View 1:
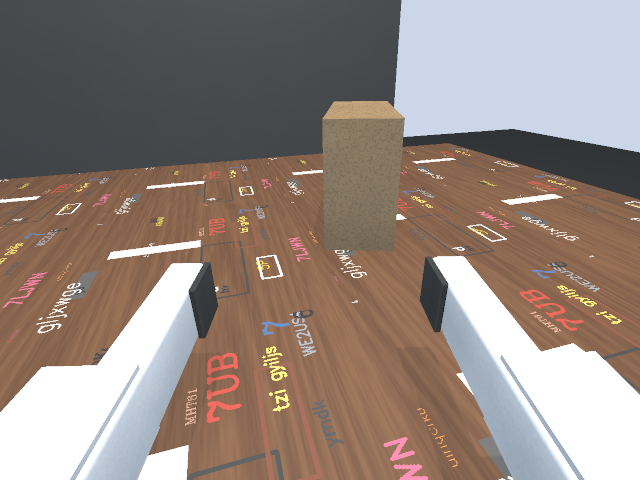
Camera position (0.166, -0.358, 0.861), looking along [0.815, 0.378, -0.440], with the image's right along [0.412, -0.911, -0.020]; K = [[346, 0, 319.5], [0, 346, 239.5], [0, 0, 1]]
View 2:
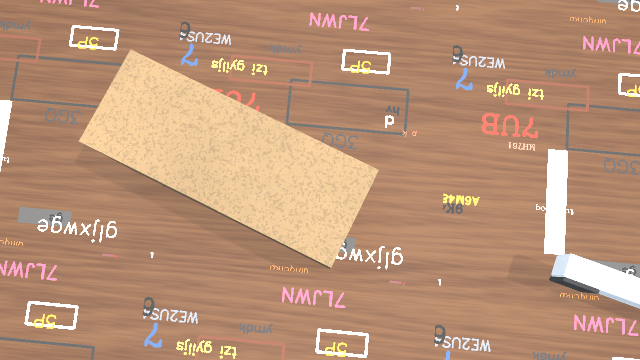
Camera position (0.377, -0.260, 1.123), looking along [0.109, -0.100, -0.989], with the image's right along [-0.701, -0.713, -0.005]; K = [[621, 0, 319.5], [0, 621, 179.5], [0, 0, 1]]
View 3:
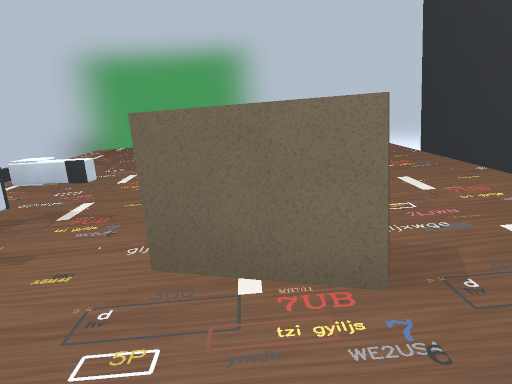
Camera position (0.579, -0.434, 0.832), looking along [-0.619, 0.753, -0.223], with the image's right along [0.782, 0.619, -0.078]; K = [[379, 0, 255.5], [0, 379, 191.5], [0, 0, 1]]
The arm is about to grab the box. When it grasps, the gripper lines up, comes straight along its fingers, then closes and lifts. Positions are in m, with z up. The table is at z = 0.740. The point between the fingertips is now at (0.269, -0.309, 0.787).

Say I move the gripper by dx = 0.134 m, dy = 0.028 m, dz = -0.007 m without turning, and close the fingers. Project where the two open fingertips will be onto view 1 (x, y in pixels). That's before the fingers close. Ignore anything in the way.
(304, 192) and (413, 190)

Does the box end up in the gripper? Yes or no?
Yes

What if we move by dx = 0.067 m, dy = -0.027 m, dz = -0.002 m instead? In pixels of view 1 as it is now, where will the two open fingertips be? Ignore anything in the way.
(340, 232) and (495, 228)

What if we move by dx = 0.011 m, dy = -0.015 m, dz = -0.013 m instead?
(266, 304) and (460, 299)

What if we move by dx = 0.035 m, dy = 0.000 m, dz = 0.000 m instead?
(263, 246) and (434, 242)

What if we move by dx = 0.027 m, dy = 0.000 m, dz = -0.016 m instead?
(257, 283) and (427, 279)
